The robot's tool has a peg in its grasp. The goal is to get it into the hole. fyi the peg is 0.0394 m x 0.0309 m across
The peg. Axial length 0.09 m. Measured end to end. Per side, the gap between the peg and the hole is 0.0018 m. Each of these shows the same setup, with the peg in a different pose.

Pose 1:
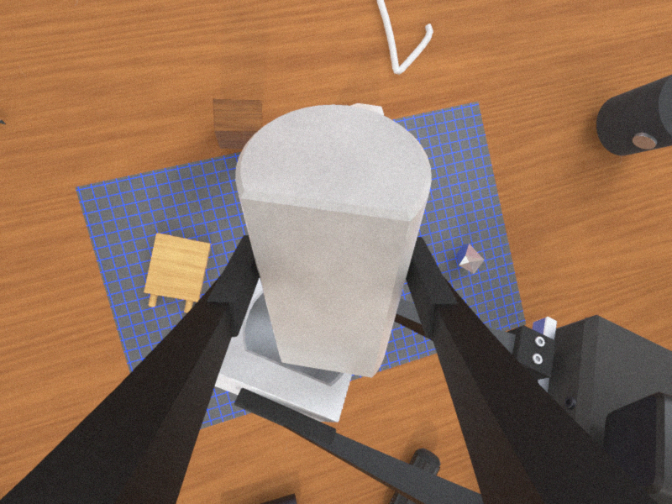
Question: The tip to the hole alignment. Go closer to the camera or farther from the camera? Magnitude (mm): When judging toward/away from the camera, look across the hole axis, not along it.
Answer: closer, 6.5 mm

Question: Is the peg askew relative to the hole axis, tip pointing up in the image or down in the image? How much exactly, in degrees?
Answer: down, 22 degrees

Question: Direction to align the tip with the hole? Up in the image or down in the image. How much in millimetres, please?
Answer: up, 7.0 mm

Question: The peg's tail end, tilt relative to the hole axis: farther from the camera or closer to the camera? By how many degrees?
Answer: closer, 16 degrees

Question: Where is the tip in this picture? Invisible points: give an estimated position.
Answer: [332, 341]

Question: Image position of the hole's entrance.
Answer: [301, 333]

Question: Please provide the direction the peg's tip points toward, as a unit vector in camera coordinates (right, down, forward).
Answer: [-0.01, 0.57, 0.82]

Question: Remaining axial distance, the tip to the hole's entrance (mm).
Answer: 8.6 mm

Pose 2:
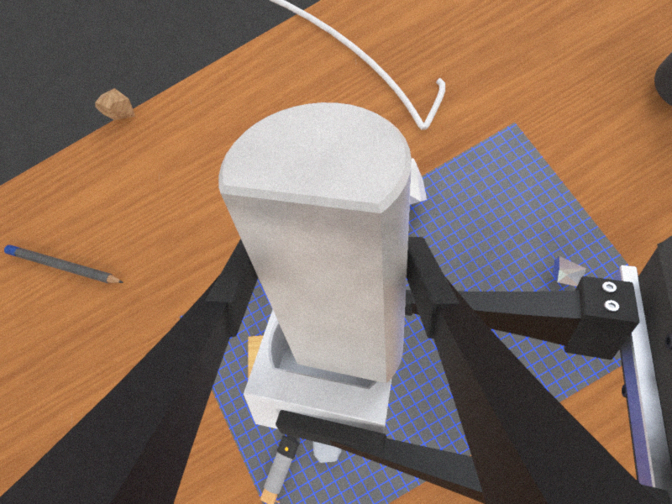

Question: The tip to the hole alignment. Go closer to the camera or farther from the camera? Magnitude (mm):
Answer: farther, 1.5 mm

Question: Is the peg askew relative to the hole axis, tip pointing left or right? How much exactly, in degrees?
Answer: right, 7 degrees

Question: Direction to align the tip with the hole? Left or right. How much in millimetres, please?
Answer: left, 7.4 mm

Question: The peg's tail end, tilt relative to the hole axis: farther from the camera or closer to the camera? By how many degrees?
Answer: closer, 2 degrees

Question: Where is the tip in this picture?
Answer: [348, 345]

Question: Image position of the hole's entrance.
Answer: [328, 343]

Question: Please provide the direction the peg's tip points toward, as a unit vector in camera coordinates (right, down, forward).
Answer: [0.10, 0.59, 0.80]

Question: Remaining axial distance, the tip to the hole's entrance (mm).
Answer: 2.5 mm

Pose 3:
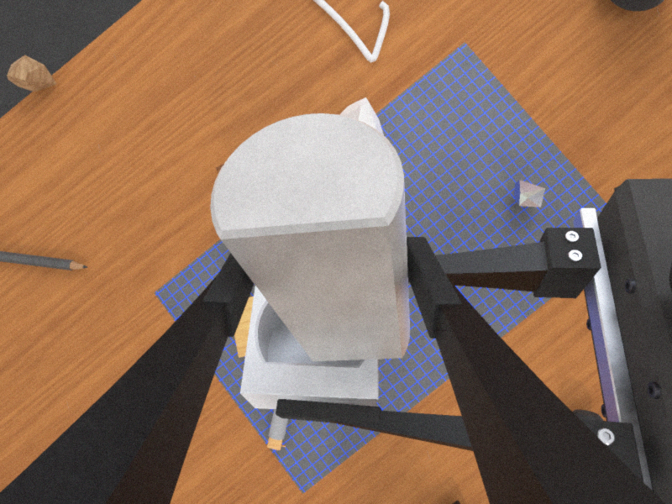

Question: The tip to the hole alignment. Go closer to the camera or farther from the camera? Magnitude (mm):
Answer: farther, 1.5 mm

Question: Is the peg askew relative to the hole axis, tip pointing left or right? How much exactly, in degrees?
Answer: right, 10 degrees

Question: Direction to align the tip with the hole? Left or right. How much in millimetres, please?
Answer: left, 16.3 mm

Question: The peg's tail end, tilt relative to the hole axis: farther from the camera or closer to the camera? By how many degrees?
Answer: farther, 1 degree

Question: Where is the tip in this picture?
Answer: [356, 330]

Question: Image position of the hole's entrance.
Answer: [313, 329]

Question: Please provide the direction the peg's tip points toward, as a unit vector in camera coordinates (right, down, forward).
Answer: [0.16, 0.48, 0.86]

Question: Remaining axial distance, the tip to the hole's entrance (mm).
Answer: 3.2 mm

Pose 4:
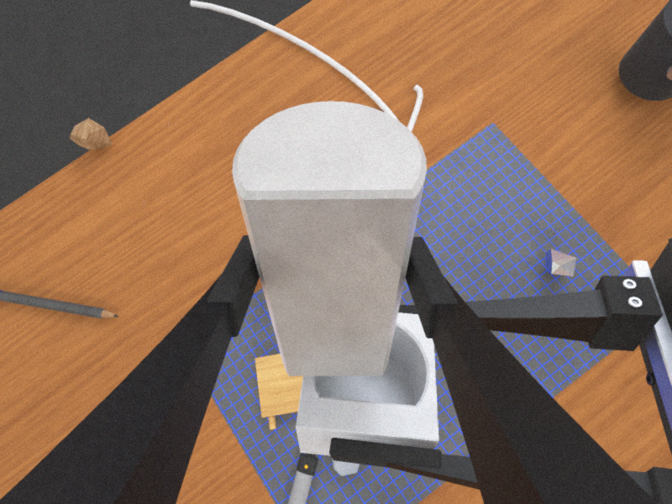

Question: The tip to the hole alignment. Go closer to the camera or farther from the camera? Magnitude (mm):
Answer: closer, 1.2 mm

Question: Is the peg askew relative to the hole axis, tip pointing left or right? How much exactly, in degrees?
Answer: right, 1 degree

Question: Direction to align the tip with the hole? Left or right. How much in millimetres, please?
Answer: right, 13.4 mm

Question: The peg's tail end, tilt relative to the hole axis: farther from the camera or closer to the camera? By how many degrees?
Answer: closer, 1 degree

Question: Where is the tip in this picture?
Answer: [335, 347]

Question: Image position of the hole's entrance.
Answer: [370, 366]

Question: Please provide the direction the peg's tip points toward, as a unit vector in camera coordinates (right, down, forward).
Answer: [0.01, 0.61, 0.79]

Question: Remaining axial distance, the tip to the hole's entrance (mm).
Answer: 9.7 mm

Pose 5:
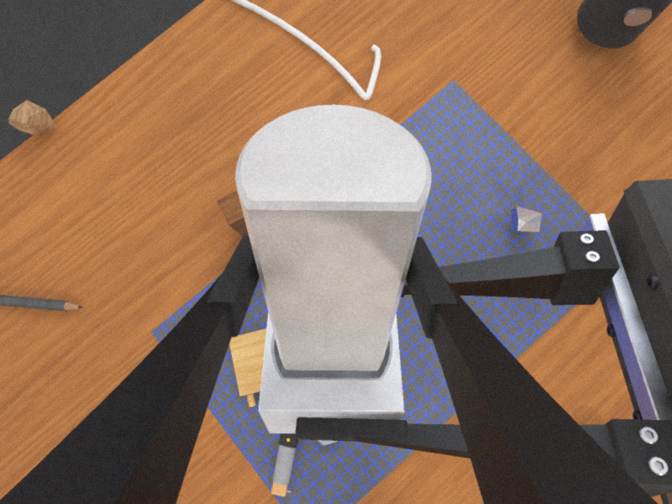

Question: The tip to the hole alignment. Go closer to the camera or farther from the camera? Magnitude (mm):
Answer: 0.0 mm

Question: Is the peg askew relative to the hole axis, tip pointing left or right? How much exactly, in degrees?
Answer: 0 degrees

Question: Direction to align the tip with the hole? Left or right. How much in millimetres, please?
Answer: 0.0 mm

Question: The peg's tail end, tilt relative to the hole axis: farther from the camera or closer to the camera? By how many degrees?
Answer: 0 degrees

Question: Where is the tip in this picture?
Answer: [332, 341]

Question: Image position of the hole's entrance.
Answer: [332, 342]

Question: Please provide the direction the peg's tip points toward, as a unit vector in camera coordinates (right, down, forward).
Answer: [-0.01, 0.57, 0.82]

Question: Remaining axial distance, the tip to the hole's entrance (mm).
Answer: 0.4 mm

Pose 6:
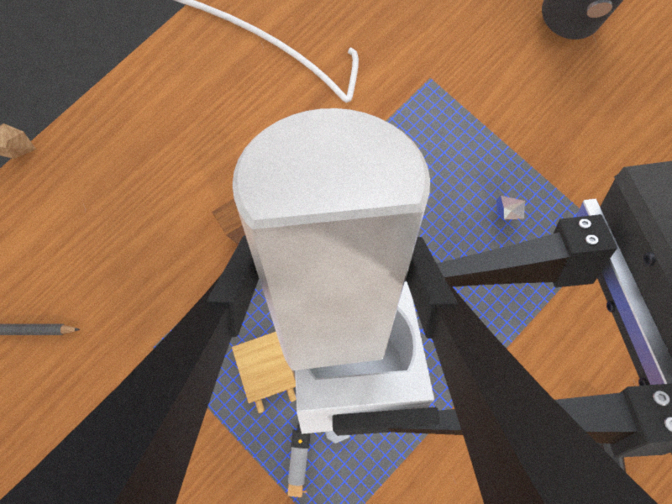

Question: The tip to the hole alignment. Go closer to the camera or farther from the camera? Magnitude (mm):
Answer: farther, 2.2 mm

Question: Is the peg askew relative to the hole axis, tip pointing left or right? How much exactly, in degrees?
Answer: right, 1 degree

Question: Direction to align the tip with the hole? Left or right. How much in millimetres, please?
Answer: right, 9.2 mm

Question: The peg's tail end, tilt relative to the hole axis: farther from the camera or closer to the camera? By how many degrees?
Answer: closer, 3 degrees

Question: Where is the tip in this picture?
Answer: [333, 336]

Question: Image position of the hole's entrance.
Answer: [357, 340]

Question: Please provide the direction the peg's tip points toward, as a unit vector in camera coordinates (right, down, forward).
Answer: [0.00, 0.53, 0.85]

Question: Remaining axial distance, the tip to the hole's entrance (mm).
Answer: 6.7 mm

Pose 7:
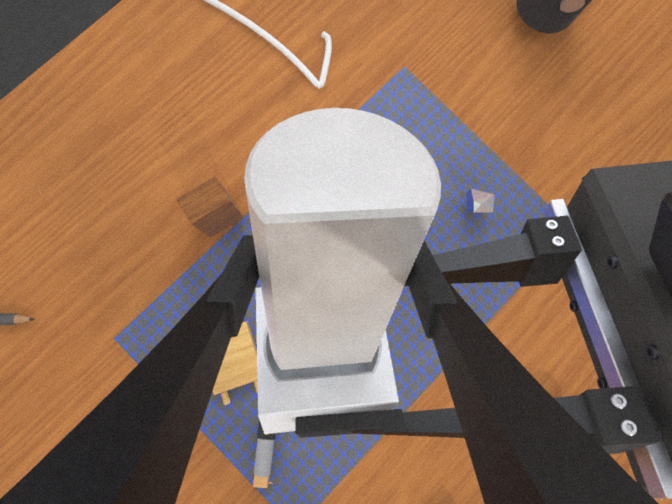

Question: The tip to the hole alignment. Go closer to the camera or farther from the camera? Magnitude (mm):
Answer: closer, 0.1 mm

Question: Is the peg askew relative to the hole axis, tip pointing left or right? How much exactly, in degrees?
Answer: 0 degrees

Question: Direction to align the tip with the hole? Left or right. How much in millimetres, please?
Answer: 0.0 mm

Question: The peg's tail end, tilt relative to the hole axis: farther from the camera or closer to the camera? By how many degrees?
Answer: 0 degrees

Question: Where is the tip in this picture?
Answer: [323, 337]

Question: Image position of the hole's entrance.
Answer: [323, 340]

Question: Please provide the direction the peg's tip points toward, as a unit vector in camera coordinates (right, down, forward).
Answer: [-0.07, 0.53, 0.84]

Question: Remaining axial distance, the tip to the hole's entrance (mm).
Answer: 3.3 mm

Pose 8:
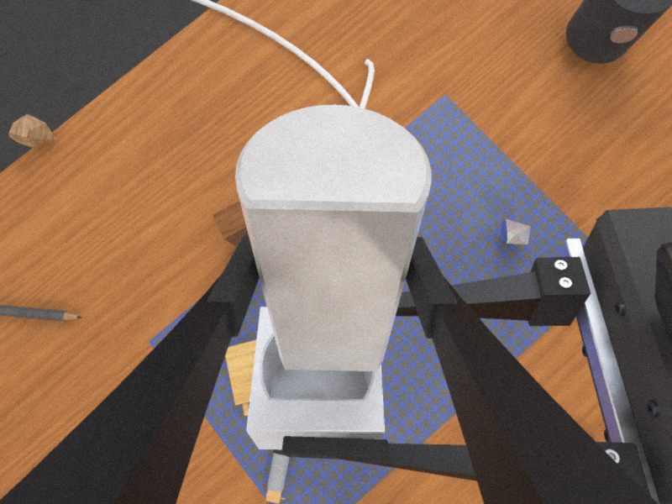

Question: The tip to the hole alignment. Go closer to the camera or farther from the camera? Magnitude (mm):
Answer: closer, 3.5 mm

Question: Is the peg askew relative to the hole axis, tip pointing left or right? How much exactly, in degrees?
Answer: 0 degrees

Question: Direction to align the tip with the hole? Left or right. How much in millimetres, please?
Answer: left, 5.7 mm

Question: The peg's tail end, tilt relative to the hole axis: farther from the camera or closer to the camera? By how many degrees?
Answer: 0 degrees

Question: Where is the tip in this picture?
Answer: [332, 341]

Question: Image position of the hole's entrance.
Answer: [317, 363]

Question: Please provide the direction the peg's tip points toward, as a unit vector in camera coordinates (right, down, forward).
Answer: [-0.01, 0.57, 0.82]

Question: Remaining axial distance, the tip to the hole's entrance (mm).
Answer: 12.7 mm
